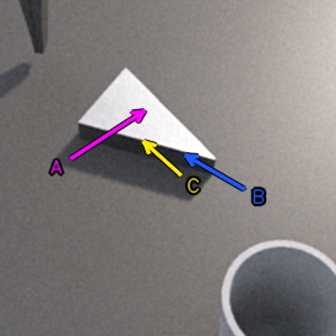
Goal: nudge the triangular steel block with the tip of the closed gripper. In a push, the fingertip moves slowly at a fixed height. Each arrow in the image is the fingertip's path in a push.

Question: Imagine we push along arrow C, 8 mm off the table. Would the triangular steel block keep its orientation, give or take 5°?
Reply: No
